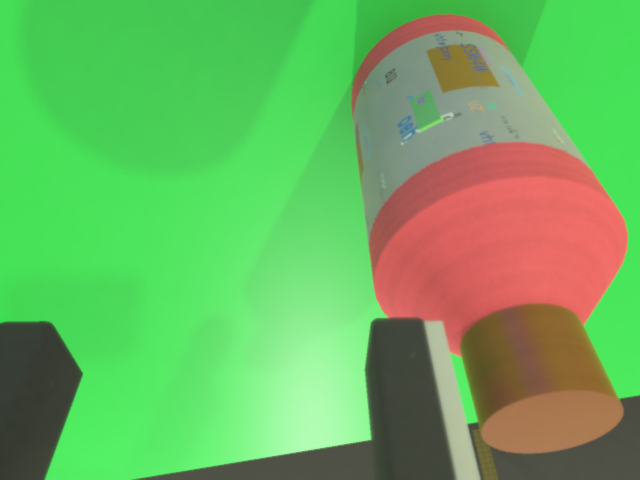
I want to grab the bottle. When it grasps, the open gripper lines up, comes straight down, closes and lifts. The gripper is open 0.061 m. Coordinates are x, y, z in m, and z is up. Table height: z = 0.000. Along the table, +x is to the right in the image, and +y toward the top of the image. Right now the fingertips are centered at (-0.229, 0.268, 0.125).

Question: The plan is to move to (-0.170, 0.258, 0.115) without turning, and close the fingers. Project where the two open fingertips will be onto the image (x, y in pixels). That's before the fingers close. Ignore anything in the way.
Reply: (348, 332) and (605, 329)

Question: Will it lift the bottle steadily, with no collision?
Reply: Yes.
